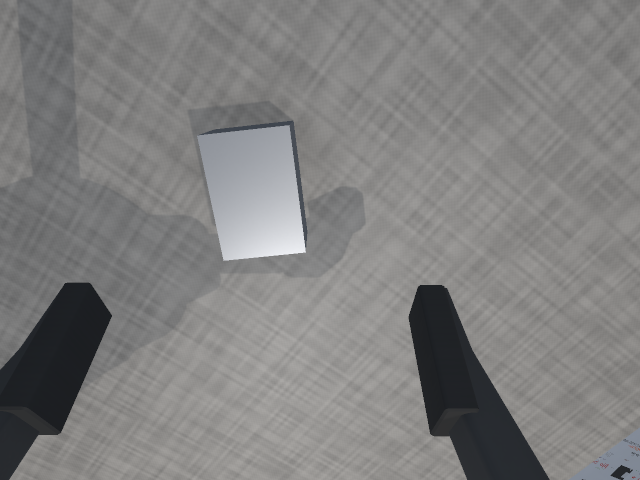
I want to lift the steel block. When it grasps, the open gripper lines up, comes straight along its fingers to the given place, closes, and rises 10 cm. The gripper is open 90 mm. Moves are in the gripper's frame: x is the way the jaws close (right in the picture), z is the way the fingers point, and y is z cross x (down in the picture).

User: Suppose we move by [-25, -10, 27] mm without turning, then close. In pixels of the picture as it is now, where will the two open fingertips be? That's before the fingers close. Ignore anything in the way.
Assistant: [43, 211] and [325, 214]

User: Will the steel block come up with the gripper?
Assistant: No

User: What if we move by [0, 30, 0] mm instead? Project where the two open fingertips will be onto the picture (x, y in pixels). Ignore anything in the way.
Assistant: [136, 350] and [396, 351]

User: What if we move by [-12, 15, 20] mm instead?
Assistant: [108, 278] and [362, 279]

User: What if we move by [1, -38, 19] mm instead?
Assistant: [78, 150] and [431, 153]

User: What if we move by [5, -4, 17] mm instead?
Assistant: [134, 247] and [421, 250]

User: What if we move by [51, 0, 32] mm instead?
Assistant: [286, 225] and [543, 228]

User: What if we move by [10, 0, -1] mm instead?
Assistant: [136, 303] and [448, 305]
